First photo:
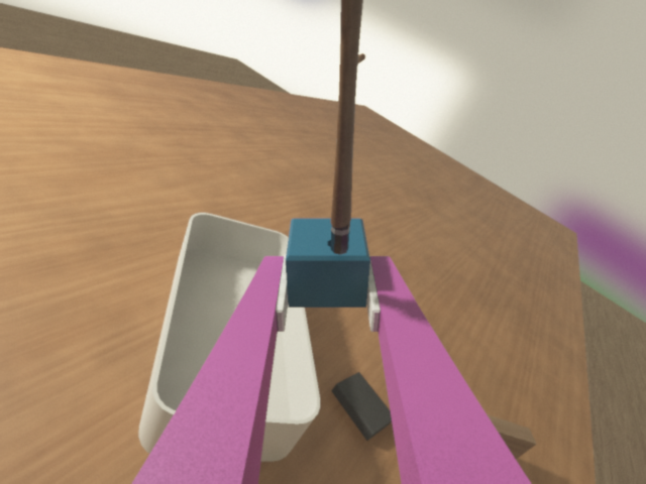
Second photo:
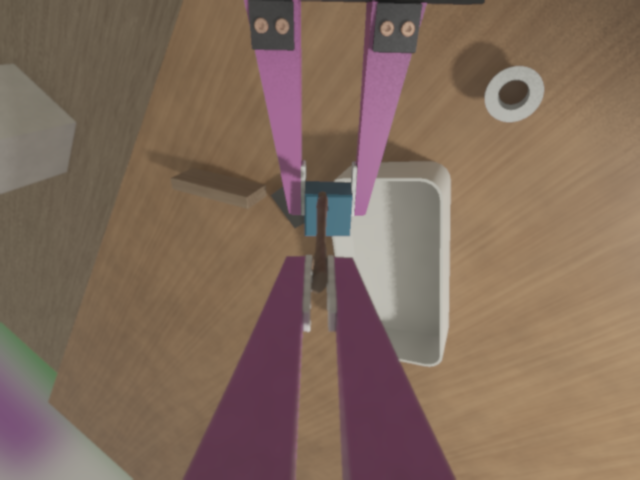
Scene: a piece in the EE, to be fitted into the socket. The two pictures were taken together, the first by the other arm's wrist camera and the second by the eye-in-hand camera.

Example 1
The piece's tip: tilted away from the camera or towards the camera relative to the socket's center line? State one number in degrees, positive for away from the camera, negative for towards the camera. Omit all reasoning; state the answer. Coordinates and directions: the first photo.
1
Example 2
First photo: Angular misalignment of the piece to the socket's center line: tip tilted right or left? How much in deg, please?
1° left
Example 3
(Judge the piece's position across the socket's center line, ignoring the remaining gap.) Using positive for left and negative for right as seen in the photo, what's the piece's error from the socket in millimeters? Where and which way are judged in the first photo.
-1.0 mm
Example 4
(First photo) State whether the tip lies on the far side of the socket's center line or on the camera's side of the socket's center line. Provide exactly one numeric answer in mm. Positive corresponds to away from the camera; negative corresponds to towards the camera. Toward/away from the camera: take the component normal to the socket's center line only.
-8.3
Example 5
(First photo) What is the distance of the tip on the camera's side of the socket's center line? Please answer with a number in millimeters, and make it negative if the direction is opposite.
8.3
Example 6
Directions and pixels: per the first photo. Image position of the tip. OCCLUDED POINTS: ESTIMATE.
(339, 249)
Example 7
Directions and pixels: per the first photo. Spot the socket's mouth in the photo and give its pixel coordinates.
(336, 243)
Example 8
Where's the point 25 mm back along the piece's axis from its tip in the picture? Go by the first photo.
(344, 161)
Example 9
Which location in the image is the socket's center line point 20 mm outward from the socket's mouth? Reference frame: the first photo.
(337, 179)
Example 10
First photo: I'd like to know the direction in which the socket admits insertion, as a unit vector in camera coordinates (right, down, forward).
[0.00, 0.84, 0.54]
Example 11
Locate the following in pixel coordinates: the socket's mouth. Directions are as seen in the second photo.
(323, 208)
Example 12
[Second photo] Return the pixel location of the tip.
(322, 195)
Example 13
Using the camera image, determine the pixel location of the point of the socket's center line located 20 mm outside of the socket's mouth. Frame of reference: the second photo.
(323, 228)
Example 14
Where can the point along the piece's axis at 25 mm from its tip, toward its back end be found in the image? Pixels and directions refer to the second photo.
(321, 218)
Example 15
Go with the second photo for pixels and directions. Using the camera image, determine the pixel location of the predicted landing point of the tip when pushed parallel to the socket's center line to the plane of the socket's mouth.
(322, 192)
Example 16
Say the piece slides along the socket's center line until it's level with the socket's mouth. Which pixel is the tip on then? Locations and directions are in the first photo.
(339, 260)
